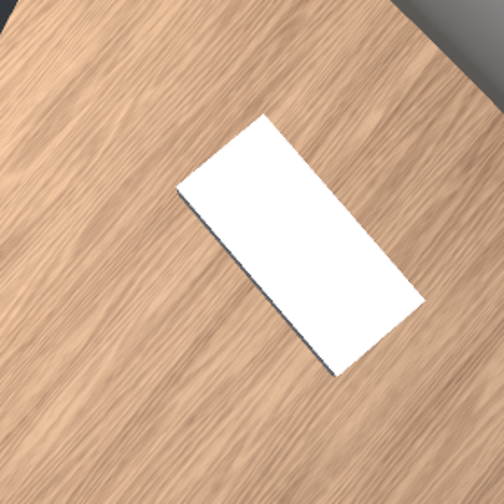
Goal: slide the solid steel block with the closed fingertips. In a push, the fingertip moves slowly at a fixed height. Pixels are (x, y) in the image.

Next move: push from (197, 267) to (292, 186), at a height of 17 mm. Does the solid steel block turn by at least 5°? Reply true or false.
true
